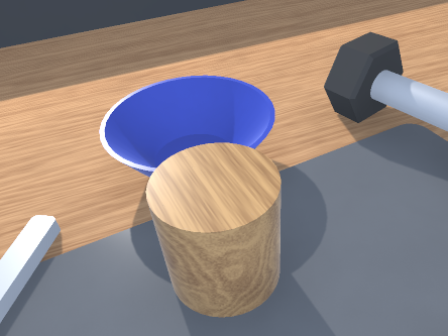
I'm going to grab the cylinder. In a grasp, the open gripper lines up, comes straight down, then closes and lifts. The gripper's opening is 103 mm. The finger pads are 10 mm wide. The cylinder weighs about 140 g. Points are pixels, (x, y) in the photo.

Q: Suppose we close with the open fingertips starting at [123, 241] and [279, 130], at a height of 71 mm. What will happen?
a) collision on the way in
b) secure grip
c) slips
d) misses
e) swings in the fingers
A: d
